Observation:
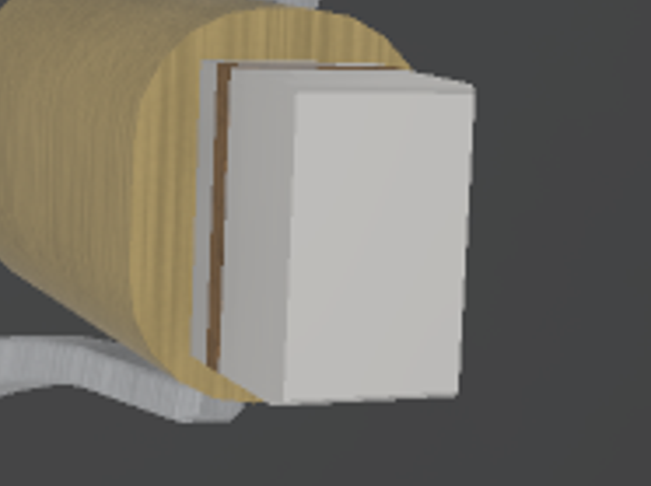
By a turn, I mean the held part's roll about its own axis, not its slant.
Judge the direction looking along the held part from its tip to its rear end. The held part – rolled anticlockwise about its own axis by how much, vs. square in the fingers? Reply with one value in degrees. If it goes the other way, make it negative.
9
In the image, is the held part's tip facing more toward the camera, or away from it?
Toward
